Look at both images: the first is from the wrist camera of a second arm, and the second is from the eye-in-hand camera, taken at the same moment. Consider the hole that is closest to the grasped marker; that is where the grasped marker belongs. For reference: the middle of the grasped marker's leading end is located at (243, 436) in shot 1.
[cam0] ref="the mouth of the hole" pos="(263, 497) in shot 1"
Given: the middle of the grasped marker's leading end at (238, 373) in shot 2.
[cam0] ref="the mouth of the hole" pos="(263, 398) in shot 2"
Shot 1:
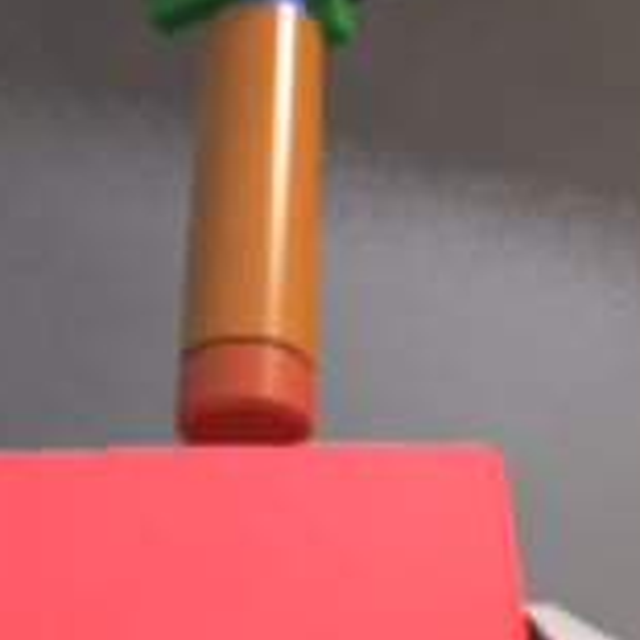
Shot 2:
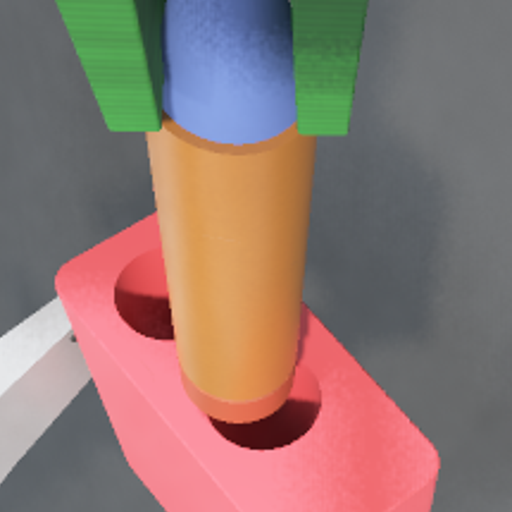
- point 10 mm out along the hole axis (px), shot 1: (256, 420)
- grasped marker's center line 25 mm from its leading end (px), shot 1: (251, 256)
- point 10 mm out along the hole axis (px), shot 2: (258, 363)
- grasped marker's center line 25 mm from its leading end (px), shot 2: (236, 284)
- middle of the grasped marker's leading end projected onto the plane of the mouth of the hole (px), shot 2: (242, 397)
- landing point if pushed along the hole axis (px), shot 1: (247, 489)
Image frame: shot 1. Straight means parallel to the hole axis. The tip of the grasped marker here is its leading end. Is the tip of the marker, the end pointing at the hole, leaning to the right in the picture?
No
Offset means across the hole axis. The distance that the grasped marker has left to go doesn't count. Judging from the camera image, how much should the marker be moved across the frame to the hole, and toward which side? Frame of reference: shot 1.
1.7 mm toward the right
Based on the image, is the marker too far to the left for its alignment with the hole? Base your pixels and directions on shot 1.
Yes
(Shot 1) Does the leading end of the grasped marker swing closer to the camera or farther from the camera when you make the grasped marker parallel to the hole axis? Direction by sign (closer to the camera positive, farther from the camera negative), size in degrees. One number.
-1
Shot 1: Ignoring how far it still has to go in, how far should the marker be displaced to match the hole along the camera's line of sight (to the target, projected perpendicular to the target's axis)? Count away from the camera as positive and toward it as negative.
+2.6 mm
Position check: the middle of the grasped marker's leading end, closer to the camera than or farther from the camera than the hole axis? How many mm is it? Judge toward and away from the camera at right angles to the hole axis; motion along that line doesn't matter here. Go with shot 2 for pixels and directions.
0.7 mm farther
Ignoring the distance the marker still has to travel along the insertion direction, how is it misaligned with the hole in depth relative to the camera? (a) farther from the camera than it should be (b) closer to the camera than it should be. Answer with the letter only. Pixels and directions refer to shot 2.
a
